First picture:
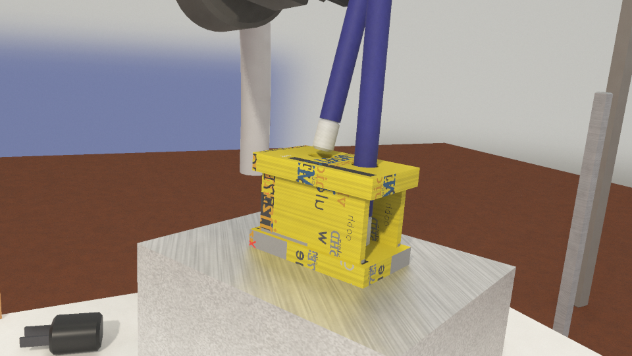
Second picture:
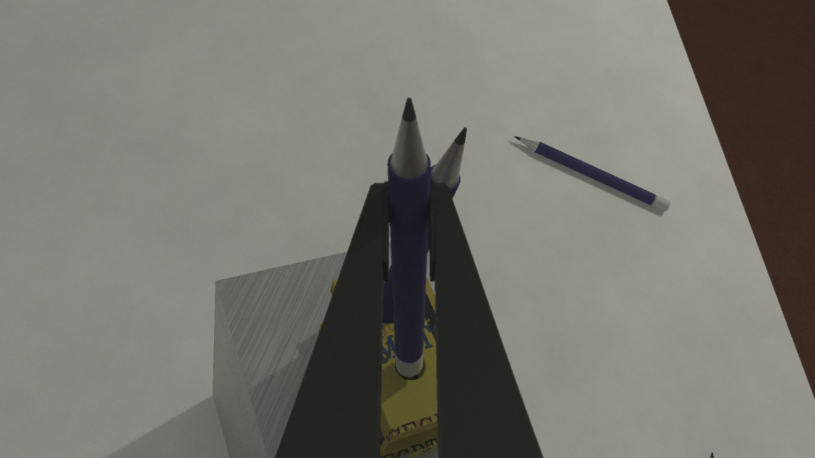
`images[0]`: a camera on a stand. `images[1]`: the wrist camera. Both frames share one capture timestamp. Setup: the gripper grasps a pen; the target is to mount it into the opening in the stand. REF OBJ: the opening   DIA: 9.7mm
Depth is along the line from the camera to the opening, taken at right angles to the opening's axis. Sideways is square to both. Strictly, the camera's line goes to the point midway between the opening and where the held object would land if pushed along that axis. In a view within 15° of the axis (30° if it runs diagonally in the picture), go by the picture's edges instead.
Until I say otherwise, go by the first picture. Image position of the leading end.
x=322, y=150

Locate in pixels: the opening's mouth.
x=321, y=155

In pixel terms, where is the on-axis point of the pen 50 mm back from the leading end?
x=354, y=22

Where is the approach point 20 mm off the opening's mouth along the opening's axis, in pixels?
x=325, y=103

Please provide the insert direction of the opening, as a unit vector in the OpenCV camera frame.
[-0.07, 0.97, 0.22]

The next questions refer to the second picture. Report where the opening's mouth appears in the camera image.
x=410, y=365

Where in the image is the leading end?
x=409, y=365

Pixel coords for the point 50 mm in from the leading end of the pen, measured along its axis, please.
x=409, y=288

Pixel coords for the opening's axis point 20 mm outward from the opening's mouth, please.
x=425, y=337

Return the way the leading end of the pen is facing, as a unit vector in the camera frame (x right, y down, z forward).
[0.00, 0.54, 0.84]

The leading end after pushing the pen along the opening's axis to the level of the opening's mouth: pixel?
x=407, y=367

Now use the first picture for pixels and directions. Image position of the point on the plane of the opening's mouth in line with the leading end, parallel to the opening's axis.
x=322, y=155

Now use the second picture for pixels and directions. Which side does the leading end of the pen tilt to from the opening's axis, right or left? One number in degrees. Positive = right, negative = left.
11

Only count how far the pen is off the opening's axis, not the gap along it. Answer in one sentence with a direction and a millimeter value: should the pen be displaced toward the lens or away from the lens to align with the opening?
It should be displaced 1.1 mm away from the lens.

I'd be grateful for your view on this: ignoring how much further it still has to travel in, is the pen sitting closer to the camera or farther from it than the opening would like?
closer

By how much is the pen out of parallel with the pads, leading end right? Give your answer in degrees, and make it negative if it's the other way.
0

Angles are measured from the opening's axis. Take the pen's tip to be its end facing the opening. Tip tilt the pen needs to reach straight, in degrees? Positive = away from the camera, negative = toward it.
-8°

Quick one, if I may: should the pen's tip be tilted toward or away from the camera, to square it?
Toward

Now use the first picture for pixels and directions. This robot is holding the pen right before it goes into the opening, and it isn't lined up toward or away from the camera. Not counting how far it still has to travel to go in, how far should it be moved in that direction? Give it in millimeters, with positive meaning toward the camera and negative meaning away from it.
+1.2 mm
